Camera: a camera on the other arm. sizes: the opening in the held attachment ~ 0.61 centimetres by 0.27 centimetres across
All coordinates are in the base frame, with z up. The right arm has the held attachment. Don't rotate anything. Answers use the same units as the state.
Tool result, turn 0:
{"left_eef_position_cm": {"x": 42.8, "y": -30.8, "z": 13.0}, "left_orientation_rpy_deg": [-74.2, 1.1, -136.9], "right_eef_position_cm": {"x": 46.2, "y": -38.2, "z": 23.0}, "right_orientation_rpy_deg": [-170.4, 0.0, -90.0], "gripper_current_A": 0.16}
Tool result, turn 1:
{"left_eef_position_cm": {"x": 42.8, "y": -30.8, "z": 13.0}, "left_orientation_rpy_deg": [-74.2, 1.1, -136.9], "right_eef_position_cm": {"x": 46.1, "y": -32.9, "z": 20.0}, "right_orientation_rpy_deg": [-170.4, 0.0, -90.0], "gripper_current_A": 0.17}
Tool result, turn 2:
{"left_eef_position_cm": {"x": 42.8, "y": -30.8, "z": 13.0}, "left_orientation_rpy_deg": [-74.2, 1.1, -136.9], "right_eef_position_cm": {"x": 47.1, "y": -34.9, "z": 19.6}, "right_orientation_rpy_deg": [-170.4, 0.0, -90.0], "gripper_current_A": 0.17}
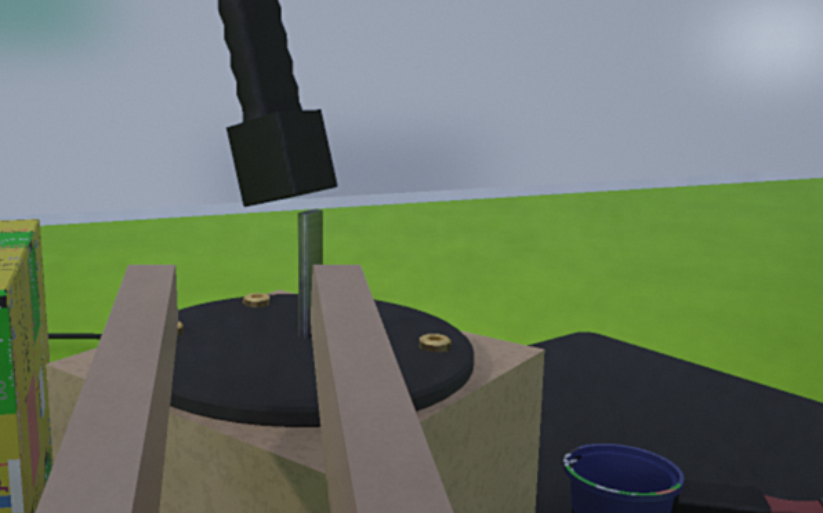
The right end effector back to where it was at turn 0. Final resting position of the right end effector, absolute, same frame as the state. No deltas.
{"x": 46.2, "y": -38.2, "z": 23.0}
